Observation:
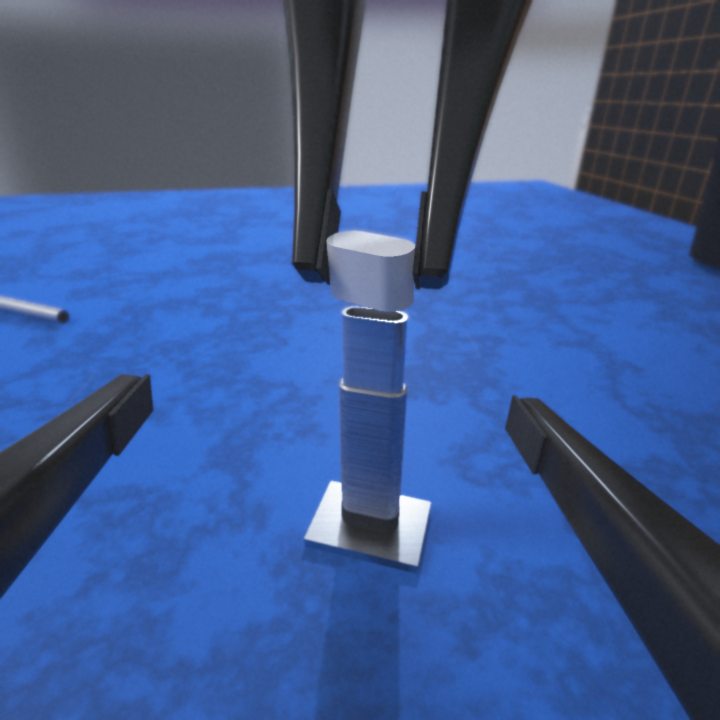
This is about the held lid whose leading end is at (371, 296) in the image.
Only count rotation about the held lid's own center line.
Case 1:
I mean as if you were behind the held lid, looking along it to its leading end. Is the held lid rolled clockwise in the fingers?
yes

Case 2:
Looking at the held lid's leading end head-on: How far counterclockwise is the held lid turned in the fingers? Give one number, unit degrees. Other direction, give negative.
21

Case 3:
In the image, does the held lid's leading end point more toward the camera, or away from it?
away

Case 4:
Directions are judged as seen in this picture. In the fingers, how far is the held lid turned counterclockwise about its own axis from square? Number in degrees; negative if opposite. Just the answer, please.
-21
